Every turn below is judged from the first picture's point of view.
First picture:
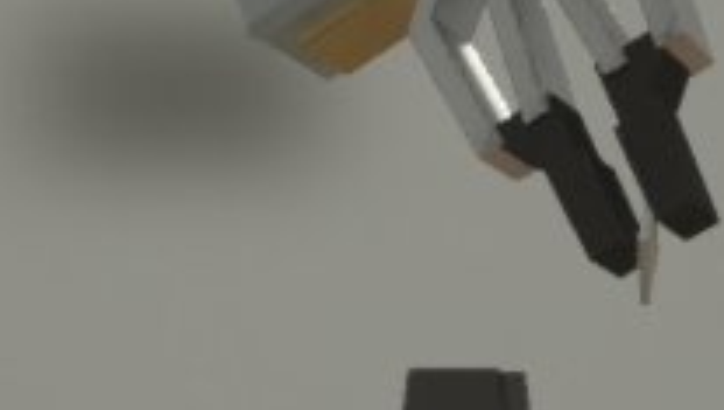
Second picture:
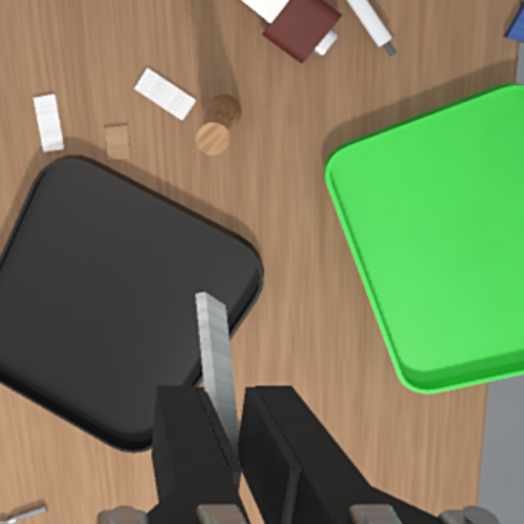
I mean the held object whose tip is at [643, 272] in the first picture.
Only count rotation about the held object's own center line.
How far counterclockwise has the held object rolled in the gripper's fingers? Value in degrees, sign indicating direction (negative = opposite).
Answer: -31.1
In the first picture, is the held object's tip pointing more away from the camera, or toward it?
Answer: Toward
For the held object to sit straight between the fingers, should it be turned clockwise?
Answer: No
